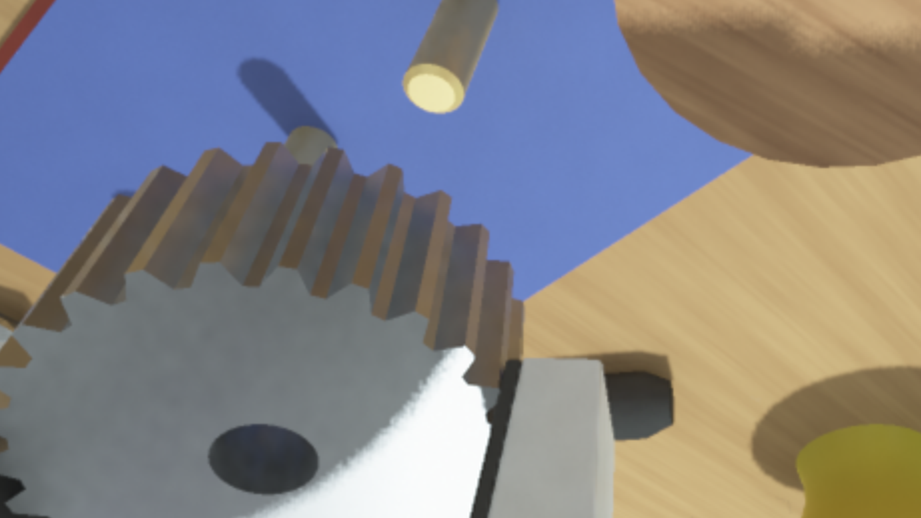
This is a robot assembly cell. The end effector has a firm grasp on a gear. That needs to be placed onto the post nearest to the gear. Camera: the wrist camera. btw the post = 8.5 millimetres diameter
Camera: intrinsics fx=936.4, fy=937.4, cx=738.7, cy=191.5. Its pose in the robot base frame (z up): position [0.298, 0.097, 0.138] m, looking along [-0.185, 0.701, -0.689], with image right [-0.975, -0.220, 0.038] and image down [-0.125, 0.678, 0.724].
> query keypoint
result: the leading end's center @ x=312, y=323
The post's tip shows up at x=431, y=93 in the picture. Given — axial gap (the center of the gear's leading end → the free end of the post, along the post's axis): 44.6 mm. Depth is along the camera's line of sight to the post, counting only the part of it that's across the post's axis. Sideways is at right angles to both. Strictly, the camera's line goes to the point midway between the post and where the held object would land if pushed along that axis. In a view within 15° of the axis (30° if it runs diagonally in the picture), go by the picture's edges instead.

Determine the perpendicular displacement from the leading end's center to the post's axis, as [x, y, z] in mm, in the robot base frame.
[-0.5, 3.5, 0.2]
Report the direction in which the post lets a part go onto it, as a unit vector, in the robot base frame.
[-0.07, 0.06, -1.00]
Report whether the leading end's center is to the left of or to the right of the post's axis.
left
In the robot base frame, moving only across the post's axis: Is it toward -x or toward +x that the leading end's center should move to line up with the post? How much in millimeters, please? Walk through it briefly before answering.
Move to the right ≈ 1.5 mm, along [-0.95, 0.31, 0.09]
Move away from the viewer ≈ 3.2 mm, along [0.31, 0.95, 0.03]
x: 1.5 × -0.95 + 3.2 × 0.31 = -0.4 mm
So: -x, 0.4 mm
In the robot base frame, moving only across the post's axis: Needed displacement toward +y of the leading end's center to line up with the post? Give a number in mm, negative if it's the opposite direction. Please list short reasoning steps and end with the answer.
Move to the right ≈ 1.5 mm, along [-0.95, 0.31, 0.09]
Move away from the viewer ≈ 3.2 mm, along [0.31, 0.95, 0.03]
y: 1.5 × 0.31 + 3.2 × 0.95 = 3.5 mm
So: 3.5
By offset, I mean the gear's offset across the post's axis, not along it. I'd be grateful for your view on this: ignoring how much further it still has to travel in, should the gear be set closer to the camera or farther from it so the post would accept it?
farther
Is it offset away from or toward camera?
Toward
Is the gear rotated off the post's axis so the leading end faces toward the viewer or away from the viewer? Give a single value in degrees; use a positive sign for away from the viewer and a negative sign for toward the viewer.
13
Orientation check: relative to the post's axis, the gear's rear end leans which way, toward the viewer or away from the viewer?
toward
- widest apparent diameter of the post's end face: 48 px
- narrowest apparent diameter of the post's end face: 35 px
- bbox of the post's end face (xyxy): [408, 74, 454, 111]
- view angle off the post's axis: 41°
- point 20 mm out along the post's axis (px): x=389, y=188
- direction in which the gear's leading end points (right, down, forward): [-0.15, -0.54, 0.83]
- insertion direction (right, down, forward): [0.02, -0.67, 0.74]
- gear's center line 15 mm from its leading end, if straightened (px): x=252, y=450
